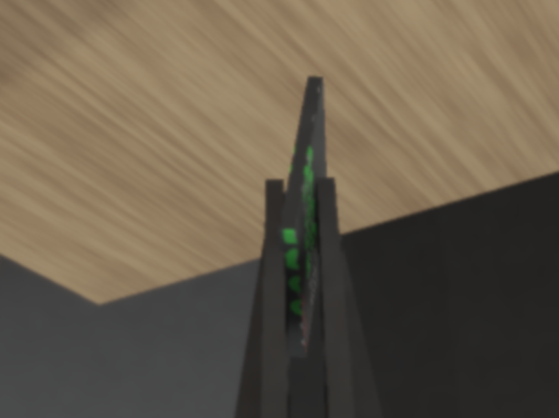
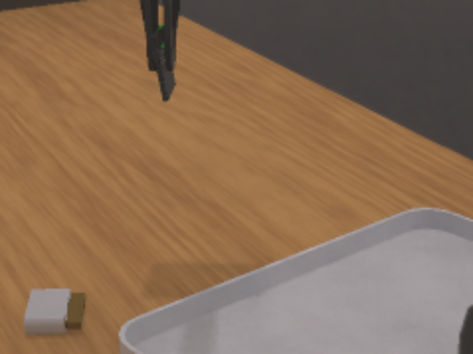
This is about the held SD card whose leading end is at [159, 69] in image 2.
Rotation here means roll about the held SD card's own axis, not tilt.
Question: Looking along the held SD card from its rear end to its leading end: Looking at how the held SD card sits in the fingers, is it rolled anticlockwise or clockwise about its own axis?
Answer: clockwise

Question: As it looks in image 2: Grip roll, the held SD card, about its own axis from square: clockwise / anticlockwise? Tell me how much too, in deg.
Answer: anticlockwise, 10.1°

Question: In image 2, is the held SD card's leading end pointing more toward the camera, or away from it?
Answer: toward
